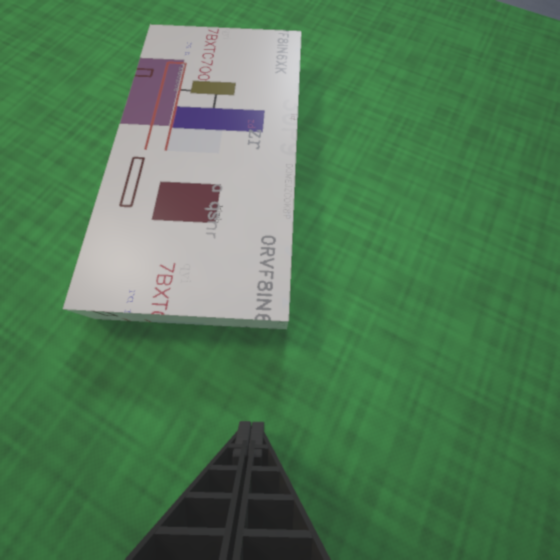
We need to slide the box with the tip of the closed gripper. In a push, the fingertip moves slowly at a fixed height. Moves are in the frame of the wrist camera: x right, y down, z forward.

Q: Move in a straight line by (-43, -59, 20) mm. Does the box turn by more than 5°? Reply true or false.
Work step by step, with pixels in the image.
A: The push goes from (251, 429) to (168, 285).
In the image, it goes mostly up.
The center of mass is at (210, 158).
The push's line passes left of the center of mass.
Pushing up, left of the center of mass, turns it clockwise.
Answer: true

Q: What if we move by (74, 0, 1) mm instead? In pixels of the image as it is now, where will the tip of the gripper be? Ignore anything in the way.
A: (430, 429)

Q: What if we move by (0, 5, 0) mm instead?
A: (251, 443)

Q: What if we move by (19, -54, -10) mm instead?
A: (298, 301)

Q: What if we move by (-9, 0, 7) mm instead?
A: (232, 421)

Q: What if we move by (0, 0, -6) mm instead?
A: (251, 437)
